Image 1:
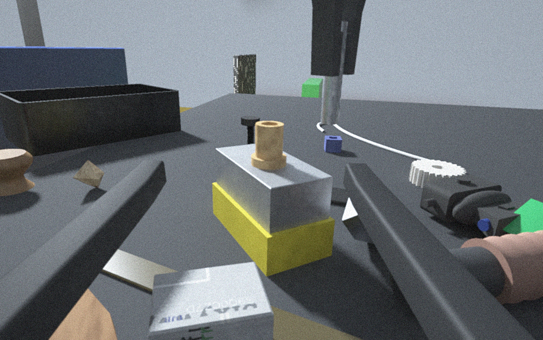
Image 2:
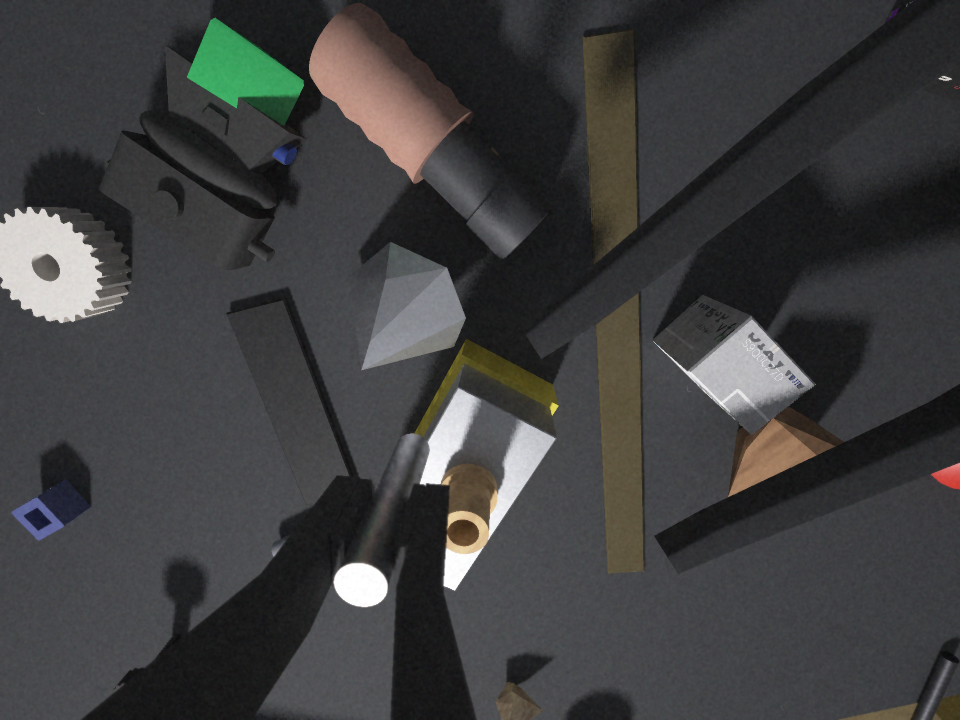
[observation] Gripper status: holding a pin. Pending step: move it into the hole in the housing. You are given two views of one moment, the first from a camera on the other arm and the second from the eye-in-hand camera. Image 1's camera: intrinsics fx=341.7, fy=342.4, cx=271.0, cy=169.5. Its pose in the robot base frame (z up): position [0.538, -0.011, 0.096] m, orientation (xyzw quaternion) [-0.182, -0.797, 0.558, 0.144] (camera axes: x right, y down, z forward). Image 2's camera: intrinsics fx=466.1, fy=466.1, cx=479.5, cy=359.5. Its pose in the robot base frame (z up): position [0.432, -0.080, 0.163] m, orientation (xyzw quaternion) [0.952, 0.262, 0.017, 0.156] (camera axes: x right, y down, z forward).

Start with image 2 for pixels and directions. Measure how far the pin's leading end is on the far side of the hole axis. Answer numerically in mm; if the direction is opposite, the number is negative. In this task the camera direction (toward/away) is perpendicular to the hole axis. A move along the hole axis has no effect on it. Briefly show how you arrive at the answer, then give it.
Image 2: tip at x=413, y=448, hole at x=463, y=533
Image 1: tip at x=329, y=122, hole at x=269, y=123
Let g be the gap along the axis, d the offset away from image 2's camera, and s the offset to the right in image 2
s ≈ -17.1 mm
In image 2 it looks -17.5 mm out along the axis: 0.62 g + 0.78 d + 0.08 s = -17.5
In image 1 it looks 1.2 mm out along the axis: 0.98 g + 0.15 d - 0.14 s = 1.2
Solving: g = 2.2 mm, d = -22.4 mm
Final answer: -22.4

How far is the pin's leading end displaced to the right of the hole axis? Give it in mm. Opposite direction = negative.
-17.1

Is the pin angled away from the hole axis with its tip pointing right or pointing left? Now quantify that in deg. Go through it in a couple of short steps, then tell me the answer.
Tip at x=413, y=448
30 mm back along its center line: x=382, y=529
If it were straight, that would be at x=382, y=529
The difference has a component of 0.0 px right
At about 5.53 px/mm, that's 0.0 / 5.53 = 0.0 mm
Its tail end leans asin(0.0 / 30) = 0° that way
Final answer: 0°

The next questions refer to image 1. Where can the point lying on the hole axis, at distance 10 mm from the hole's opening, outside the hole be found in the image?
x=270, y=102

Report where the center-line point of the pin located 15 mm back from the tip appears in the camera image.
x=332, y=89

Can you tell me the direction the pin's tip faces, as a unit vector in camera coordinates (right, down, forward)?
[-0.03, 0.94, 0.34]

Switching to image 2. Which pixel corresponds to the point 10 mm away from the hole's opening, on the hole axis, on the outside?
x=459, y=560

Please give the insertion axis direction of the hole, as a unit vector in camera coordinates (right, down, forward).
[0.05, -0.31, 0.95]

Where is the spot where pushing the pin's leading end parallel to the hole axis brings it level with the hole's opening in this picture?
x=414, y=444

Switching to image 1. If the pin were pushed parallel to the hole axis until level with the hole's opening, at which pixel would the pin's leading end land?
x=329, y=127

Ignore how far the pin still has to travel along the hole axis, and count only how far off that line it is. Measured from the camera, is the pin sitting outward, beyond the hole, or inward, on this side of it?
Inward

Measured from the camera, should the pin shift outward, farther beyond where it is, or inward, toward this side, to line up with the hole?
Outward
